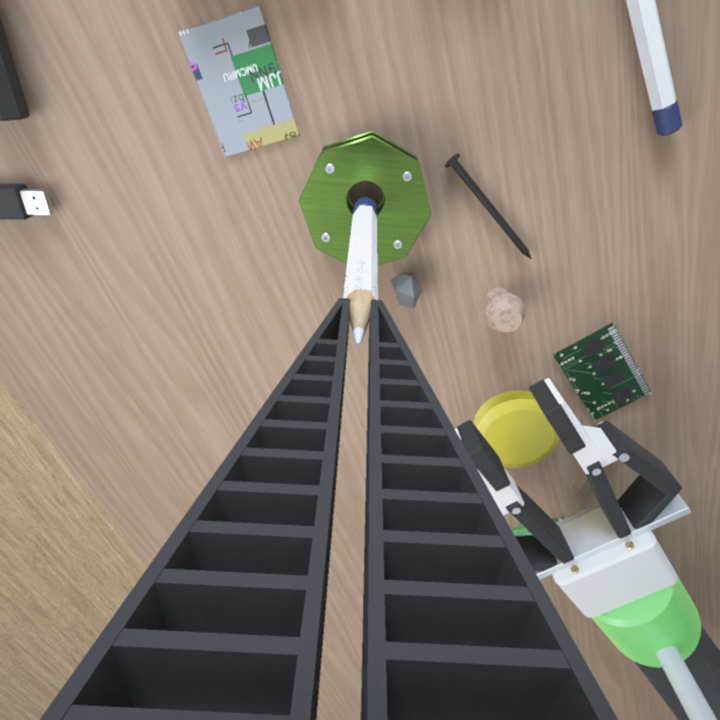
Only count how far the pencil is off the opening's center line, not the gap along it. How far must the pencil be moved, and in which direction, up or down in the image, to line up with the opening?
3 mm up
